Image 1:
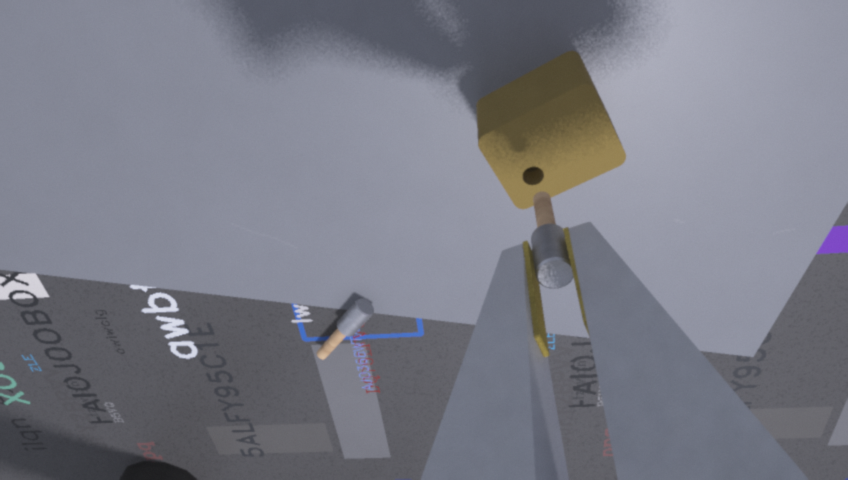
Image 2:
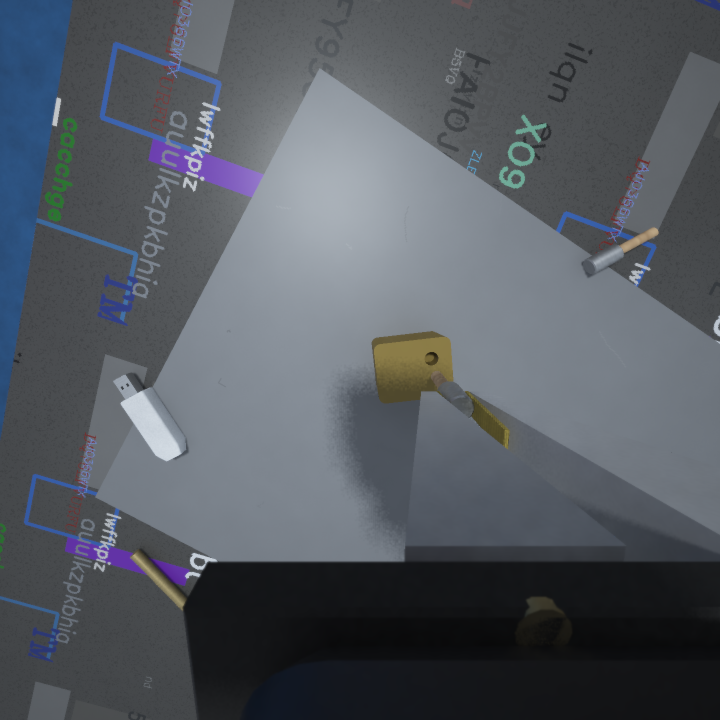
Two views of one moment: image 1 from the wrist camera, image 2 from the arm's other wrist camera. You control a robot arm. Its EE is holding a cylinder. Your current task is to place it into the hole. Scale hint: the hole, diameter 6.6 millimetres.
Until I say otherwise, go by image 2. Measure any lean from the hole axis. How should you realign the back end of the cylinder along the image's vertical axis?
Tilt it up
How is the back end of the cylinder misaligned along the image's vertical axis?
Tilted down
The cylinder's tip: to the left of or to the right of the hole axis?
left
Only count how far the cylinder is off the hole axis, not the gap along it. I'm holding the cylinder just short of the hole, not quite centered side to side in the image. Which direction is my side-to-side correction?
Rightward.
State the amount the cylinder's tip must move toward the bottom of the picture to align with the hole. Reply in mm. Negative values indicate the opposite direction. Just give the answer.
-4
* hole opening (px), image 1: (533, 176)
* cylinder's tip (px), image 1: (541, 198)
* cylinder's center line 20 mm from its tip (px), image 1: (548, 237)
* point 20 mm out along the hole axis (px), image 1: (539, 212)
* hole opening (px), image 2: (431, 358)
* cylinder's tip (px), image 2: (436, 376)
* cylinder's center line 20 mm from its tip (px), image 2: (448, 392)
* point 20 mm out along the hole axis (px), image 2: (441, 367)
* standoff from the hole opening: 20 mm
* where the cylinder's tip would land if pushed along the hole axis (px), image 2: (427, 366)
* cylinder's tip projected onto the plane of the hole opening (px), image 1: (534, 163)
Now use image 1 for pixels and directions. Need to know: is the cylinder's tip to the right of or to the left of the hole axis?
right
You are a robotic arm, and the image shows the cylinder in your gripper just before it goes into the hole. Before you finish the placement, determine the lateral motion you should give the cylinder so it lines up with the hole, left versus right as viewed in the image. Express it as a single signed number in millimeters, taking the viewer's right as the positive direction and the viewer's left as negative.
-1 mm
